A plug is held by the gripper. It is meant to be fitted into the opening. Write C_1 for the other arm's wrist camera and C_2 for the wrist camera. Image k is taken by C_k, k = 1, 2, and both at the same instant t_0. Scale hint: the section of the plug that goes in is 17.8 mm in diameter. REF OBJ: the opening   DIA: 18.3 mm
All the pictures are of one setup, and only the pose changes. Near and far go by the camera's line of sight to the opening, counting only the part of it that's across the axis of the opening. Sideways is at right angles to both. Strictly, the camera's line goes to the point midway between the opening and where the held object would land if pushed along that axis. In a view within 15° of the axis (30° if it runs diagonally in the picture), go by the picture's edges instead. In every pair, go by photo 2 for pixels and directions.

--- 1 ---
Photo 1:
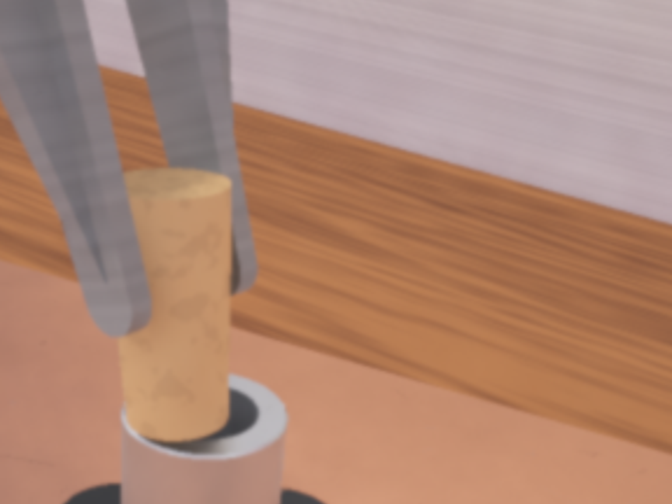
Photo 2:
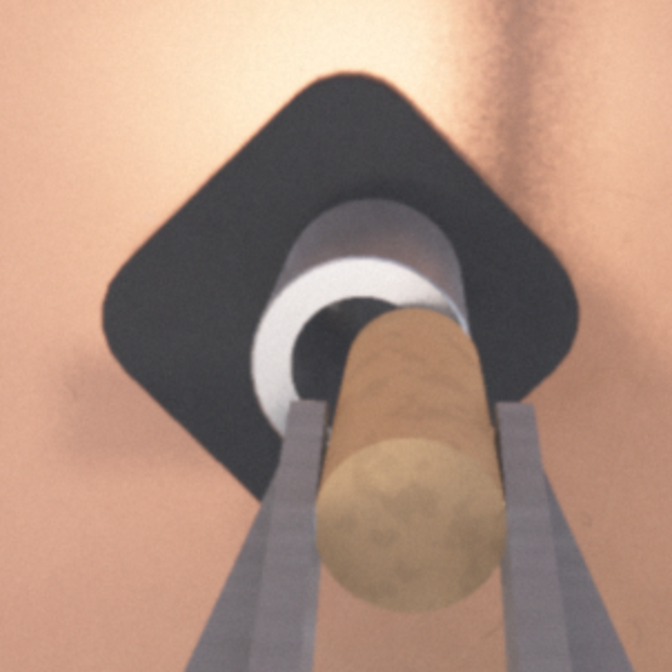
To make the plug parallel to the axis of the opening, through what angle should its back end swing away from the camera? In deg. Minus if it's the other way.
-6.0

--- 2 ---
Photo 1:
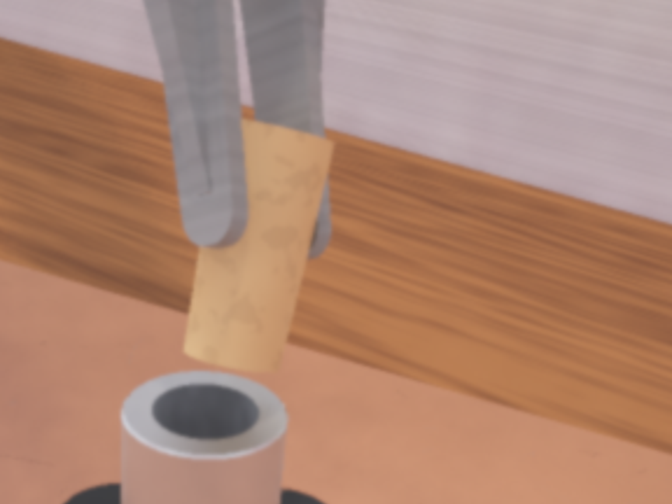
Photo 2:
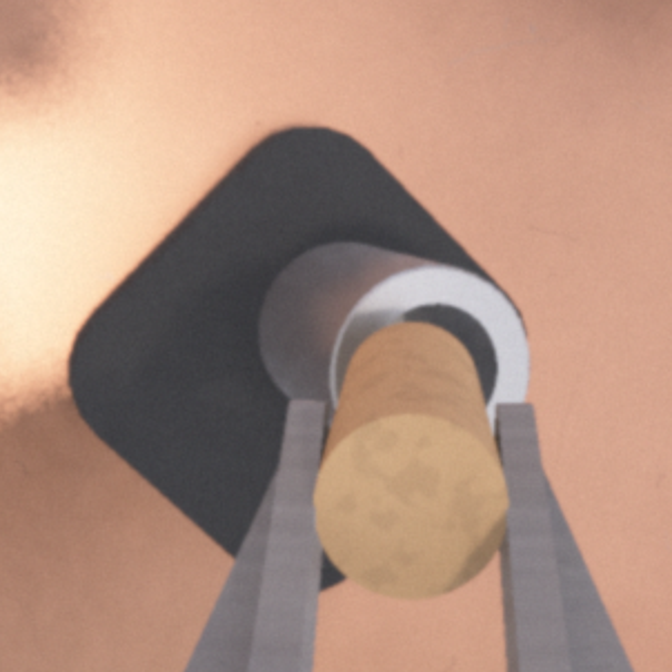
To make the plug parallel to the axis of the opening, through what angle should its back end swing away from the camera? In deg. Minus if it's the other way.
+13.7
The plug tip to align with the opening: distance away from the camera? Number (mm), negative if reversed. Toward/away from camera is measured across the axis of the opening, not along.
+5

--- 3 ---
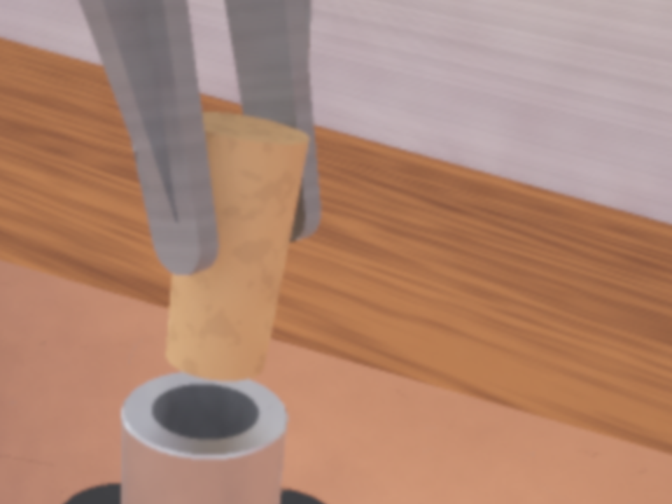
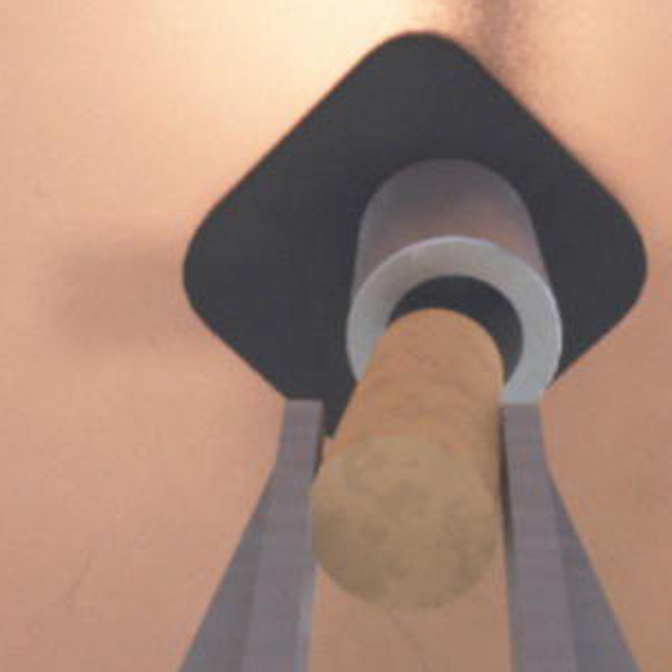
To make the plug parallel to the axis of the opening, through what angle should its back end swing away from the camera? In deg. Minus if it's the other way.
+0.6
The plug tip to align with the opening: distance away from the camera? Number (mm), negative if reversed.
-1

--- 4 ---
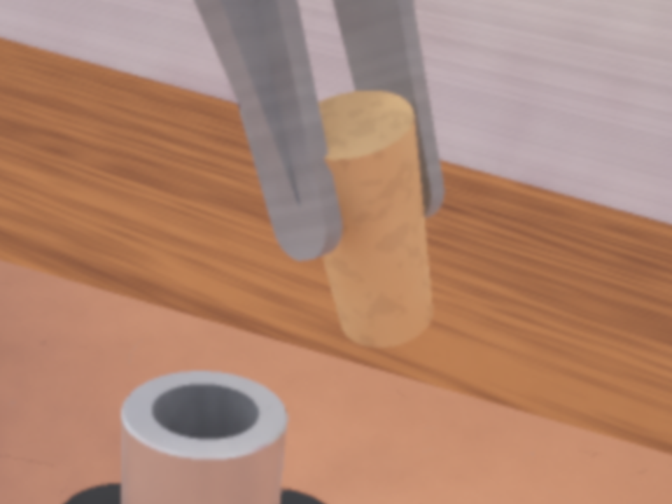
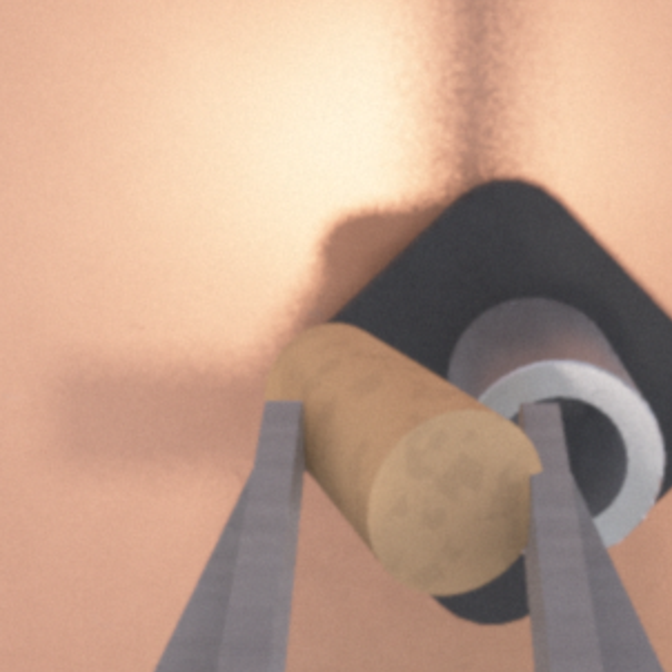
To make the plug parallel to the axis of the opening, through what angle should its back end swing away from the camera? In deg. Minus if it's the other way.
-4.9
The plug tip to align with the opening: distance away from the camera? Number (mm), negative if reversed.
+17

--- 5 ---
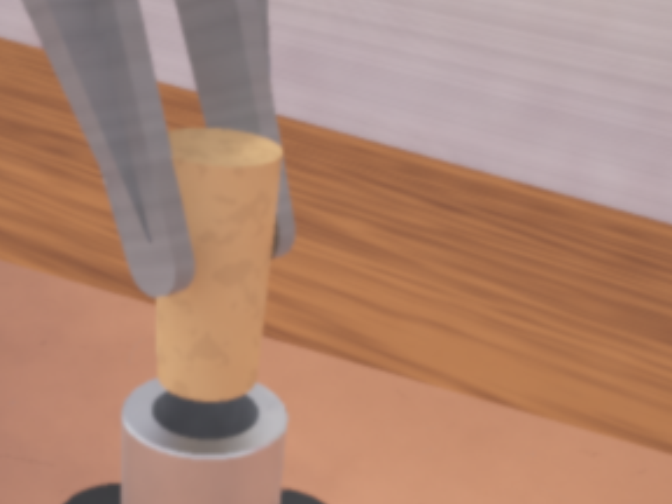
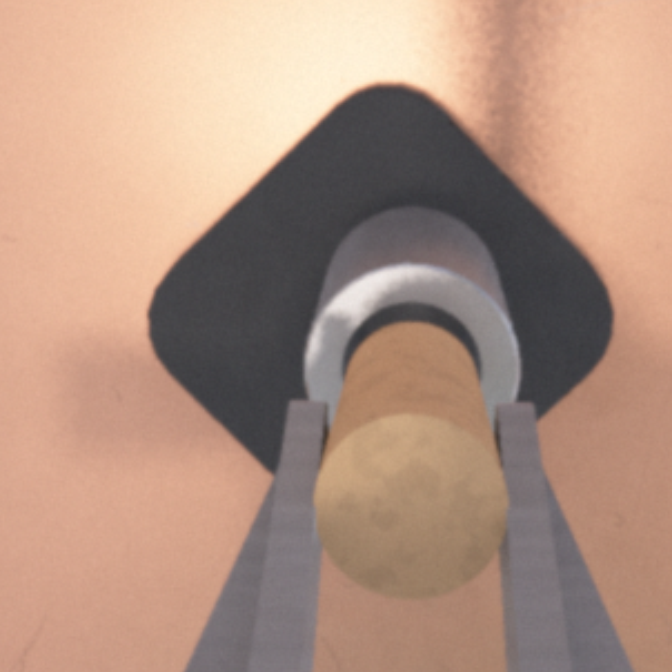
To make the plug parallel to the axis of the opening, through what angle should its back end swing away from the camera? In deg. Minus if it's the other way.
0.0
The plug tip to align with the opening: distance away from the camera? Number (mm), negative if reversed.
0
